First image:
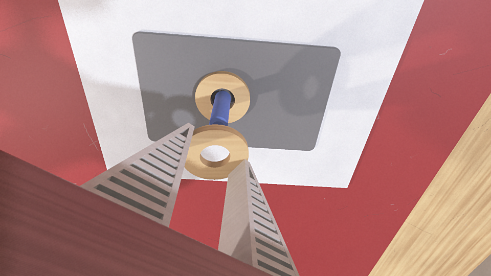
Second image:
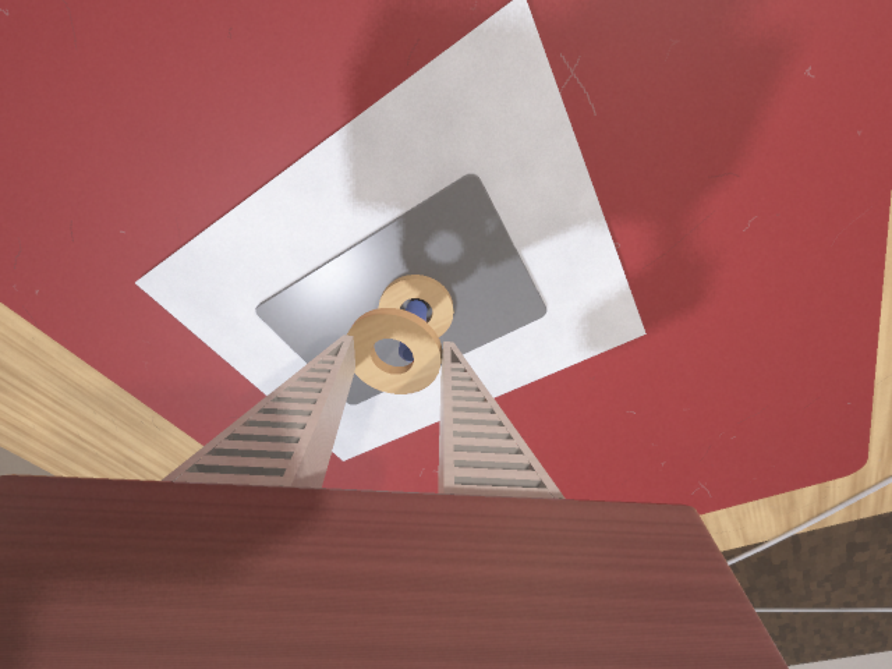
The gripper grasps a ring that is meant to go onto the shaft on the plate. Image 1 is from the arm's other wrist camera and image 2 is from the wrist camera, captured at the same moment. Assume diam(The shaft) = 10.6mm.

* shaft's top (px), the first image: (218, 126)
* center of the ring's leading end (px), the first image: (215, 150)
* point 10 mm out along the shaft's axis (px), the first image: (216, 136)
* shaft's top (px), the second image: (410, 354)
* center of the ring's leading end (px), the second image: (395, 349)
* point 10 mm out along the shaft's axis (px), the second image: (408, 369)
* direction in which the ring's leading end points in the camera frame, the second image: [0.14, -0.54, 0.83]
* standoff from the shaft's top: 9.1 mm
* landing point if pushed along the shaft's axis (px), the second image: (397, 336)
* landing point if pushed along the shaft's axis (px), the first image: (216, 141)
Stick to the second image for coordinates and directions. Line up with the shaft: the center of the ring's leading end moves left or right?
right
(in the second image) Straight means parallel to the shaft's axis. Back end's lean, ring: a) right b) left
b
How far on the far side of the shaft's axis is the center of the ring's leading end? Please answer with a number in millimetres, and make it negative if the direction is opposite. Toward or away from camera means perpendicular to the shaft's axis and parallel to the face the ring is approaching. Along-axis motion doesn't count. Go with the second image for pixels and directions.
-8.3
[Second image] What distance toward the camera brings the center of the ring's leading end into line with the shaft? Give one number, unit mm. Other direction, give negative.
-8.3
